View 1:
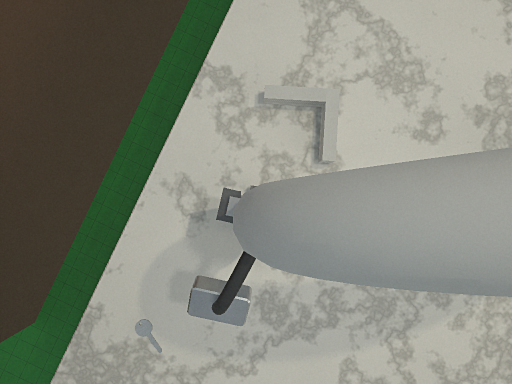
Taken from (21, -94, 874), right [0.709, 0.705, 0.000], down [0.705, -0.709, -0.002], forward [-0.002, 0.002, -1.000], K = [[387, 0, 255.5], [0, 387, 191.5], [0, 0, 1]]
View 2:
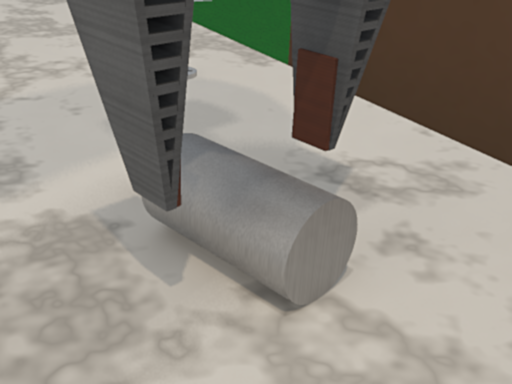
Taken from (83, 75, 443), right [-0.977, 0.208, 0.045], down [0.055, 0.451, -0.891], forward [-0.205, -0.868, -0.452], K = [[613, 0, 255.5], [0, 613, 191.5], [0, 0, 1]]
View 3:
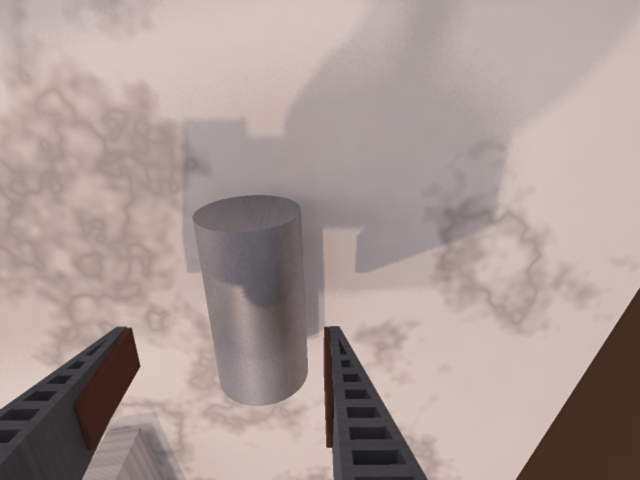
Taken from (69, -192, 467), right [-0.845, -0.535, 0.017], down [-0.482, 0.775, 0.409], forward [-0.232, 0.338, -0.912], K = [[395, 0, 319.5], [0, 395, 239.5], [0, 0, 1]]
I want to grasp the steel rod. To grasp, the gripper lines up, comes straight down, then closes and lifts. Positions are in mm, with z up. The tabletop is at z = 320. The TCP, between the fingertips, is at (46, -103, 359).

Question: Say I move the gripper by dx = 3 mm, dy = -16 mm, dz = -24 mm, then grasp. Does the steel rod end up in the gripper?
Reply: Yes.
